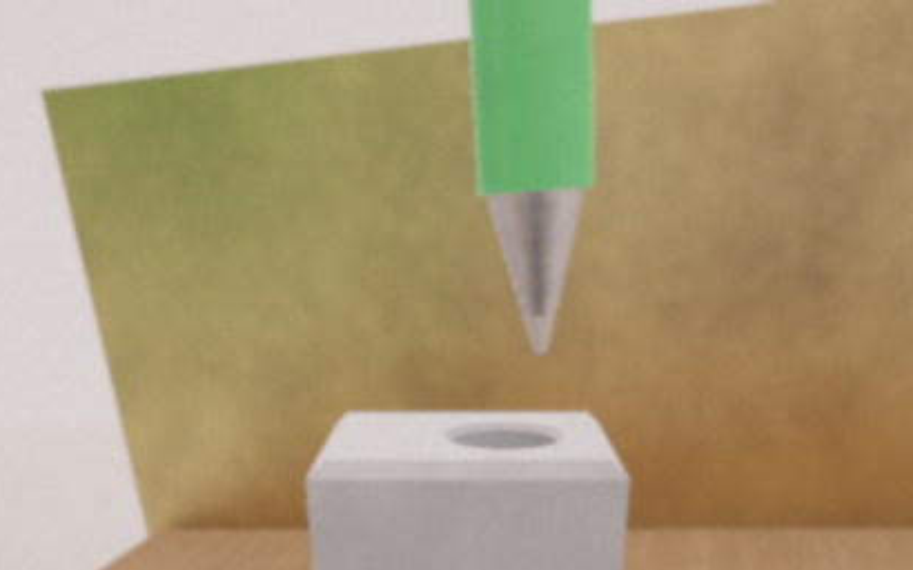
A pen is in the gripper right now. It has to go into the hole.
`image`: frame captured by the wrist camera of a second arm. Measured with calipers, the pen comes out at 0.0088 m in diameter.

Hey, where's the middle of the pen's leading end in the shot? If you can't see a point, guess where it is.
(540, 353)
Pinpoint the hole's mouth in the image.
(503, 434)
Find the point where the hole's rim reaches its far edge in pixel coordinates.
(504, 422)
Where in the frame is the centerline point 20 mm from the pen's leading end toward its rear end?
(531, 64)
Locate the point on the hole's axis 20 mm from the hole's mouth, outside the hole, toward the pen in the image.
(507, 207)
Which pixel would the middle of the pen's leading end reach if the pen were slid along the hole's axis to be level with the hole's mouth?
(536, 469)
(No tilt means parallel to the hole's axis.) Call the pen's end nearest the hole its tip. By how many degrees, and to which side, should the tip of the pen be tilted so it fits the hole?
4° to the left
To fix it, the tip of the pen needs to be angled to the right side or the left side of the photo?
It needs to be angled to the left side.
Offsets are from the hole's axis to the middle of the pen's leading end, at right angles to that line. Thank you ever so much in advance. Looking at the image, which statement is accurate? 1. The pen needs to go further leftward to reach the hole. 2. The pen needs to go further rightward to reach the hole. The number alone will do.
1
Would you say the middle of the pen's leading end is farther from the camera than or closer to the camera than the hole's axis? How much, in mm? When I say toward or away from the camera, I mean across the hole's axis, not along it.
Closer, 12.8 mm
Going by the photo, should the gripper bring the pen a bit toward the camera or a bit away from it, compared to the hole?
A bit away from the camera, 12.8 mm.
